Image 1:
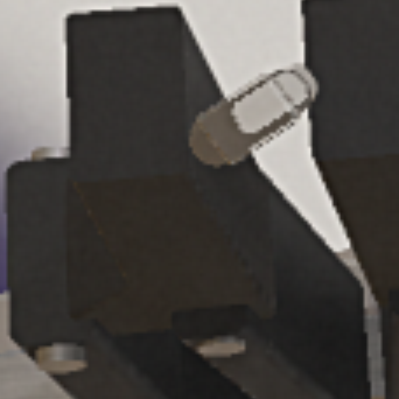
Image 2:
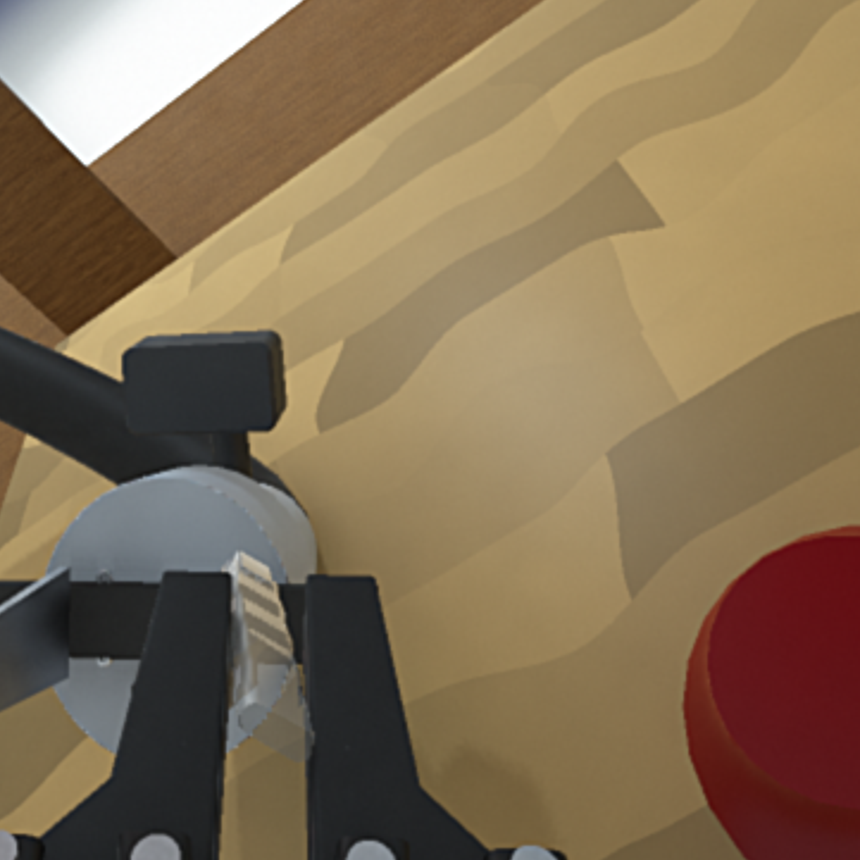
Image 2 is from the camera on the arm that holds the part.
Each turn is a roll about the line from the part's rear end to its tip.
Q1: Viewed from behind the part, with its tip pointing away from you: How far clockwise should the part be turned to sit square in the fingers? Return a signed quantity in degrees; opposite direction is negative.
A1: -29

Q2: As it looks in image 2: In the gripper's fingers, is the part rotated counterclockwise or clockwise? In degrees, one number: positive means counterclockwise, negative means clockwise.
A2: -29

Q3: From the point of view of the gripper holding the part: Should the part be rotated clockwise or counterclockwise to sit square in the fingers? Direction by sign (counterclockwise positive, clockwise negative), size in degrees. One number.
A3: 29

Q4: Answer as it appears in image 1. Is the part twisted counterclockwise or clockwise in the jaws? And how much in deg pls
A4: Counterclockwise, 29°
